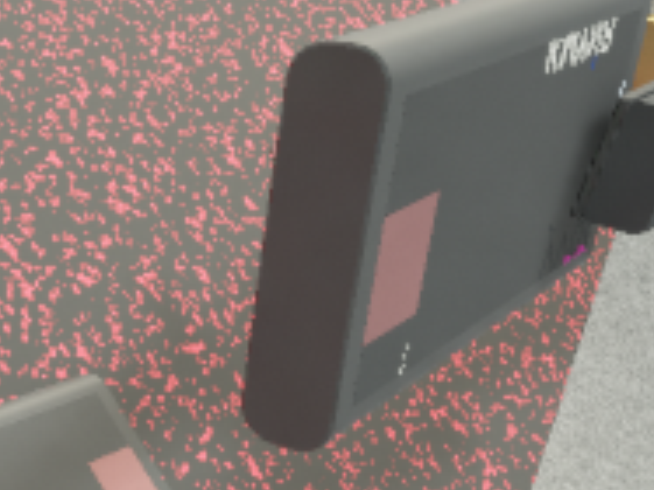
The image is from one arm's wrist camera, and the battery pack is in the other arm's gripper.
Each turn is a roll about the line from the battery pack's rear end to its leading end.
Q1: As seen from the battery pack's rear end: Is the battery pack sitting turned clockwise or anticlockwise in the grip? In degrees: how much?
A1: clockwise, 8 degrees

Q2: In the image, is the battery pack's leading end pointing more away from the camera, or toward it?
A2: toward
